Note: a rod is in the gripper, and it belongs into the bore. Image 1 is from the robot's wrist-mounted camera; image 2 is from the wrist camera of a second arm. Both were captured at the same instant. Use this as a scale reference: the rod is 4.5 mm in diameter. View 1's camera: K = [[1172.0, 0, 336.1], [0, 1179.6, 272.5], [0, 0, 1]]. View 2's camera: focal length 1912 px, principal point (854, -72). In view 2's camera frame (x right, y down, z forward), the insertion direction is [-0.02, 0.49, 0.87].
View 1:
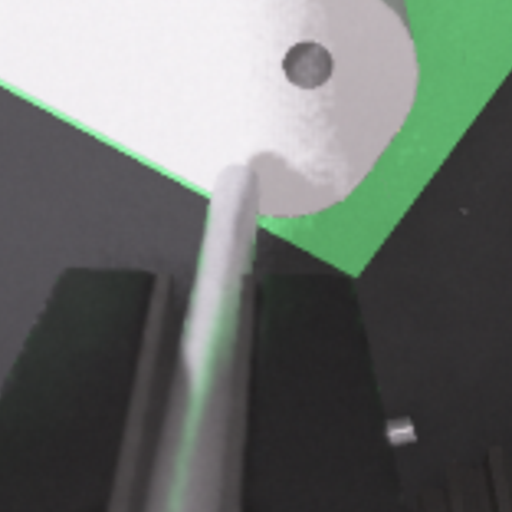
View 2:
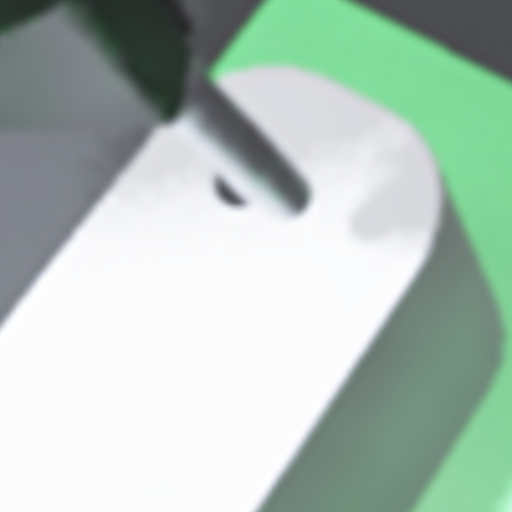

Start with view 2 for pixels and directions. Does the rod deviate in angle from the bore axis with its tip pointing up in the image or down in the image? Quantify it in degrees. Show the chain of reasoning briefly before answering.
Tip at (288, 197)
10 mm back along its center line: (240, 150)
If it were straight, that would be at (257, 149)
The difference has a component of 0.7 px down in the image
At about 12.26 px/mm, that's 0.7 / 12.26 = 0.1 mm
Its tail end leans asin(0.1 / 10) = 1° that way, so its tip points up in the image
=> Up, 1°
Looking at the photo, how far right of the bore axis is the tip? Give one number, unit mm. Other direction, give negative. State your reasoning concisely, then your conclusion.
Tip at (288, 197), bore at (241, 182)
Gap along the axis ≈ 12.2 mm
Pushed straight in, it lands at (321, 249)
Its miss has a component of 90.9 px right
Scale that way ≈ 11.48 px/mm
Offset = 90.9 / 11.48 = 7.9 mm
=> 7.9
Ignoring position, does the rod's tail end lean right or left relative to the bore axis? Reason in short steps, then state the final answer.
Tip at (288, 197)
10 mm back along its center line: (240, 150)
If it were straight, that would be at (257, 149)
The difference has a component of 17.0 px left
At about 13.11 px/mm, that's 17.0 / 13.11 = 1.3 mm
Its tail end leans asin(1.3 / 10) = 7° that way, so its tip points right
=> Left
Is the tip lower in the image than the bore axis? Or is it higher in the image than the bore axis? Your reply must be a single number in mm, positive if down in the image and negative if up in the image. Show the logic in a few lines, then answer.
Tip at (288, 197), bore at (241, 182)
Gap along the axis ≈ 12.2 mm
Pushed straight in, it lands at (321, 249)
Its miss has a component of 67.5 px down in the image
Scale that way ≈ 10.92 px/mm
Offset = 67.5 / 10.92 = 6.2 mm
=> 6.2
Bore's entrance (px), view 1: (307, 65)
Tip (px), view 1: (237, 186)
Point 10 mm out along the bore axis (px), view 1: (307, 104)
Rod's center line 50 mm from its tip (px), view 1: (190, 479)
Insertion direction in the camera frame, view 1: [-0.02, -0.51, 0.86]
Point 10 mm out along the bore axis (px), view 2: (210, 137)
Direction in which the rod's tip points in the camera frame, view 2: [0.11, 0.49, 0.87]
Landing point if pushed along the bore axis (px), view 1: (243, 133)
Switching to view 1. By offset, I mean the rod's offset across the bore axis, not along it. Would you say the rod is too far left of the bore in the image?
Yes
